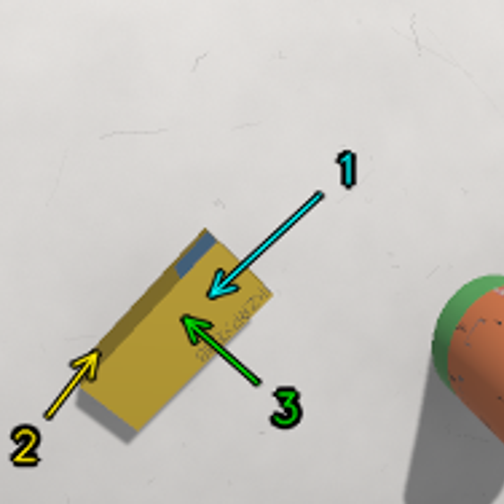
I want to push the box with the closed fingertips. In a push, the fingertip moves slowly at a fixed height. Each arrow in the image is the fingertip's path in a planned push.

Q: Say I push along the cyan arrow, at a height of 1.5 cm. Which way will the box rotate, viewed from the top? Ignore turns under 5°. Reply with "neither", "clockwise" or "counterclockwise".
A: neither
